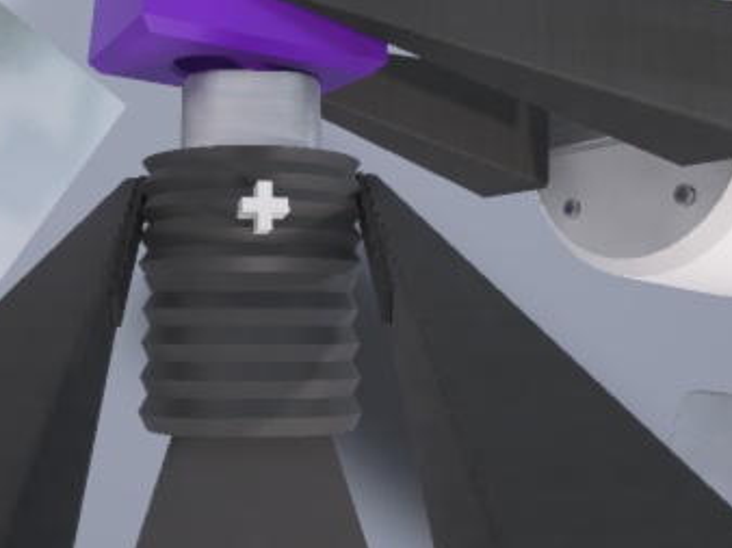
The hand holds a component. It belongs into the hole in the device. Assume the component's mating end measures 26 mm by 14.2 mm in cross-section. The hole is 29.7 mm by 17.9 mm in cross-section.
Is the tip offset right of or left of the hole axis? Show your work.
Tip at (251, 81), hole at (246, 75)
Gap along the axis ≈ 3.1 mm
Pushed straight in, it lands at (252, 65)
Its miss has a component of 5.8 px right
Scale that way ≈ 5.17 px/mm
Offset = 5.8 / 5.17 = 1.1 mm
So: right
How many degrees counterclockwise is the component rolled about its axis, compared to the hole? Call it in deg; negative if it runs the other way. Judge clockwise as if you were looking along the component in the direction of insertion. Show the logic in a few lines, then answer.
Across its tip, its midline runs from (186, 79) to (315, 82)
Matched to the hole, that would run from (191, 73) to (308, 88)
So it's rolled about 20° counterclockwise
So: 20
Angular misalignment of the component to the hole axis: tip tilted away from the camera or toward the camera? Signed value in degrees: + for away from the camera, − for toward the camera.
0
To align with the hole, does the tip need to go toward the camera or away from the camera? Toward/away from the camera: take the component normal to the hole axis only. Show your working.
Tip at (251, 81), hole at (246, 75)
Gap along the axis ≈ 3.1 mm
Pushed straight in, it lands at (252, 65)
Its miss has a component of 10.4 px toward the camera
Scale that way ≈ 1.45 px/mm
Offset = 10.4 / 1.45 = 7.2 mm
So: away
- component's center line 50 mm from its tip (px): (250, 361)
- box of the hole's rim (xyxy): [173, 56, 317, 91]
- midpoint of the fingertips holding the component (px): (251, 187)
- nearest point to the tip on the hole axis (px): (245, 90)
